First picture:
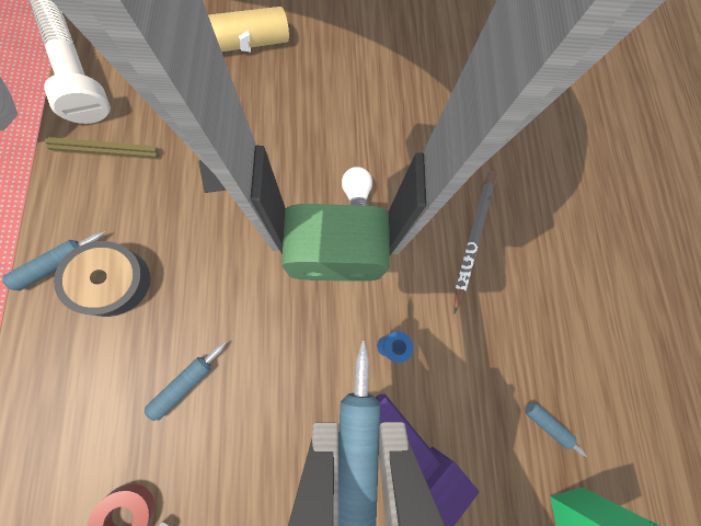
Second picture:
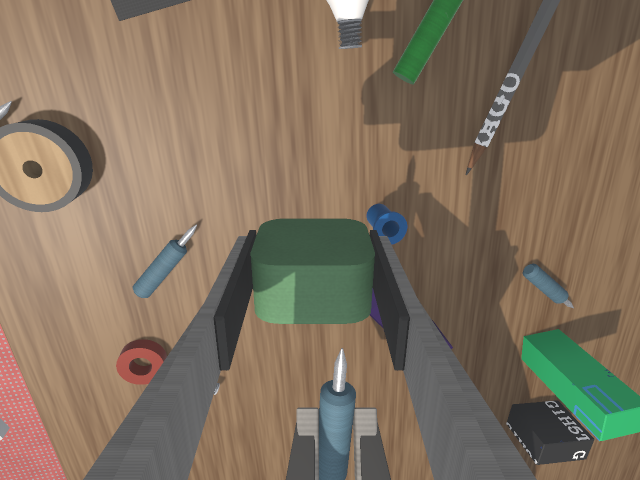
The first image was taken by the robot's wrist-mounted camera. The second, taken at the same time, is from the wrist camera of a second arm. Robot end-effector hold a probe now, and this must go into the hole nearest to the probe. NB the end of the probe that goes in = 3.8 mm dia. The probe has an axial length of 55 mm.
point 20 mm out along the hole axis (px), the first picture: (357, 340)
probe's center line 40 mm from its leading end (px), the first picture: (356, 493)
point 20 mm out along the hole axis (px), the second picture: (336, 343)
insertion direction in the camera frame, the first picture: [0.01, -0.98, 0.21]
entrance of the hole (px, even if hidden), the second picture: (338, 286)
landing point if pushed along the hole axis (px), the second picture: (344, 290)

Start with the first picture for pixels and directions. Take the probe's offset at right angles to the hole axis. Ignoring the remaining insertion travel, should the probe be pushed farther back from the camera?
Yes.

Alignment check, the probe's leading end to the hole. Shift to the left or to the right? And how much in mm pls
left, 1.8 mm

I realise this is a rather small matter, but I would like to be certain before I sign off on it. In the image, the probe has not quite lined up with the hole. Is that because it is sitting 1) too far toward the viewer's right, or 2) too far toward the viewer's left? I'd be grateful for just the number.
1

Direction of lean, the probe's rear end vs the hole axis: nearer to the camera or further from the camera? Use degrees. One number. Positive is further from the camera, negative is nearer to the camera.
0
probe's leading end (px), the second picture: (342, 348)
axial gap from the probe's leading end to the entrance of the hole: 20.0 mm
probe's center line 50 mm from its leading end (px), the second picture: (331, 464)
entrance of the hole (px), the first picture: (357, 275)
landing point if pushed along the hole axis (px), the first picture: (363, 274)
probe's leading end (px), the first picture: (363, 340)
